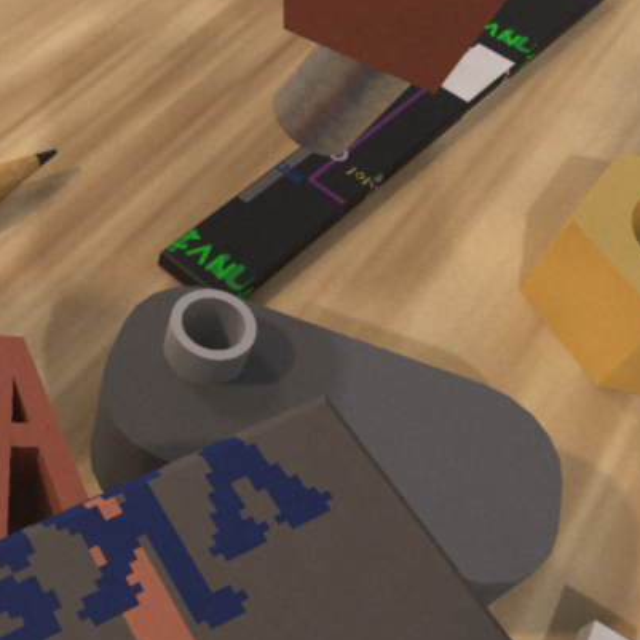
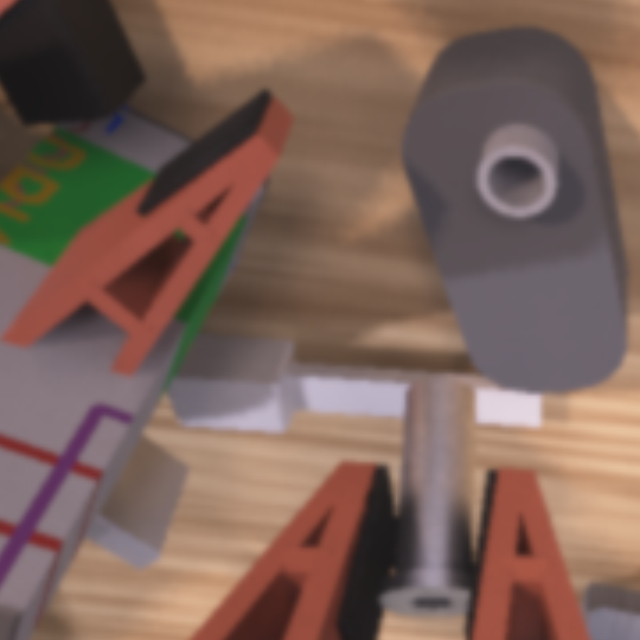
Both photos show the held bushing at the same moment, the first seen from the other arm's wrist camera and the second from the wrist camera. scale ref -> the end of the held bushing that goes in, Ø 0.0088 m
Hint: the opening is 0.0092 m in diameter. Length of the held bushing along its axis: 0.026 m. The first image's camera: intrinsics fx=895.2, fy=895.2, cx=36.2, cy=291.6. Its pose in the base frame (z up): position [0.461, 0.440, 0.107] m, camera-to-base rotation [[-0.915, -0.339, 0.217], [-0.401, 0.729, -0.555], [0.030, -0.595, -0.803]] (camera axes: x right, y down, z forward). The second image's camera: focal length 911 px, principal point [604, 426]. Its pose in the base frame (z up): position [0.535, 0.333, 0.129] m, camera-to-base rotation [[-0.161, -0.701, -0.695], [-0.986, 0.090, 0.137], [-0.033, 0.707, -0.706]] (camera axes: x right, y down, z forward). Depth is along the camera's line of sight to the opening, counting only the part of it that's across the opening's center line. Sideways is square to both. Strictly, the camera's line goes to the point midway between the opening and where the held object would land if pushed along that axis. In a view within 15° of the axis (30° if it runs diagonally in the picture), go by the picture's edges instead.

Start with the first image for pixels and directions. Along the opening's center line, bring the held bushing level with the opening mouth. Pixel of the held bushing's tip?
[222, 361]
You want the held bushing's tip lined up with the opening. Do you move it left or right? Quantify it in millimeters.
left, 3 mm
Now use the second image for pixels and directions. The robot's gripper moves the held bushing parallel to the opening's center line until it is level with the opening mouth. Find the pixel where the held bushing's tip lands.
[486, 203]
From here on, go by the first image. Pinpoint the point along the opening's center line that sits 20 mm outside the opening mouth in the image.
[243, 232]
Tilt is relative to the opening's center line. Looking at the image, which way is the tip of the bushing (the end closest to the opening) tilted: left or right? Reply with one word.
left
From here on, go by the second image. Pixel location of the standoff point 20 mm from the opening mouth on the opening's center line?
[502, 255]
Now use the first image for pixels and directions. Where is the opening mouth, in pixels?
[213, 323]
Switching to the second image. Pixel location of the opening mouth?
[516, 182]
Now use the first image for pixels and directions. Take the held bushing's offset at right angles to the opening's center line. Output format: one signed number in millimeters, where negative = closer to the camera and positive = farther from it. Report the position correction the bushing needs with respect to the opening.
6
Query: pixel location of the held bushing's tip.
[312, 119]
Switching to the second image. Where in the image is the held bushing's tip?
[441, 395]
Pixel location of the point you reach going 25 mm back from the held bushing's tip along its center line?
[432, 589]
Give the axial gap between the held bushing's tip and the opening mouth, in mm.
45 mm
